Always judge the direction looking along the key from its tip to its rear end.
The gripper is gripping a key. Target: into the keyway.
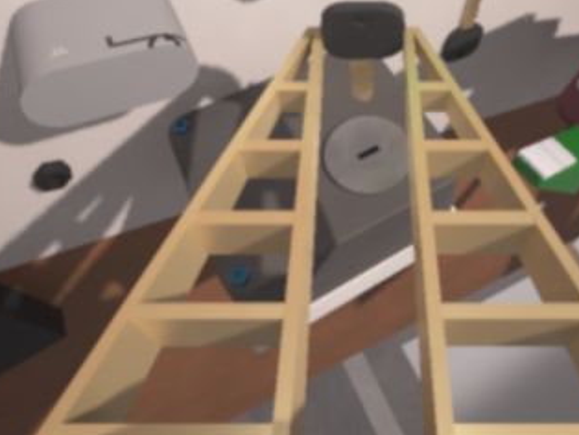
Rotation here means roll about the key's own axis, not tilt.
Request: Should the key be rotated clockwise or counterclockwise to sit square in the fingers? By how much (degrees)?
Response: 0.2° counterclockwise
